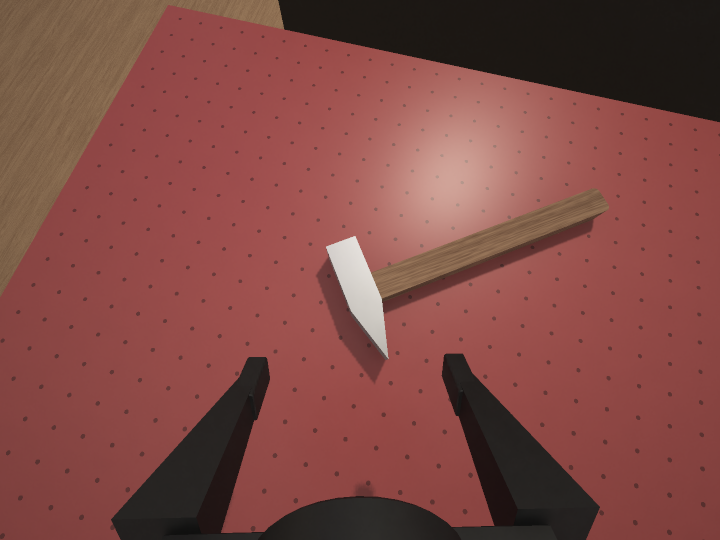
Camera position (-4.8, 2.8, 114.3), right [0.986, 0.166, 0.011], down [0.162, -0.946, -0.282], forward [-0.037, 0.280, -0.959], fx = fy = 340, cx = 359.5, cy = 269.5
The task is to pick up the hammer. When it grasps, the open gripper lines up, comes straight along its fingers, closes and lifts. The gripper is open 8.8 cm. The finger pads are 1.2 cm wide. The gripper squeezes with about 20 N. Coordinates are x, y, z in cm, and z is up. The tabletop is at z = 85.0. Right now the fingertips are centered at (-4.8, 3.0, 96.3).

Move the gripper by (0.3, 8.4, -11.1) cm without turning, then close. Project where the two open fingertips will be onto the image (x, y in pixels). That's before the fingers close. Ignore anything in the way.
(325, 272) and (424, 271)

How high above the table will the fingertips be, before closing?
0.3 cm

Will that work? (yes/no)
no

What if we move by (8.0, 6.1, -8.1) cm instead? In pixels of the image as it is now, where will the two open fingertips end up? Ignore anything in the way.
(413, 306) and (526, 304)

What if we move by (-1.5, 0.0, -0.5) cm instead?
(243, 363) and (411, 360)

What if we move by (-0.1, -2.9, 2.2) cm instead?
(237, 438) and (447, 433)

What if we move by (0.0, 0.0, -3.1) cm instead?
(282, 368) and (429, 365)

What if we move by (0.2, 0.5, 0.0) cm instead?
(274, 359) and (446, 356)

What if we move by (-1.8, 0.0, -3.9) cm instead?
(256, 363) and (399, 361)

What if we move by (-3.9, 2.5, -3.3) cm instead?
(231, 316) and (372, 314)

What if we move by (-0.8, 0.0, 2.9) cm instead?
(234, 365) and (441, 361)
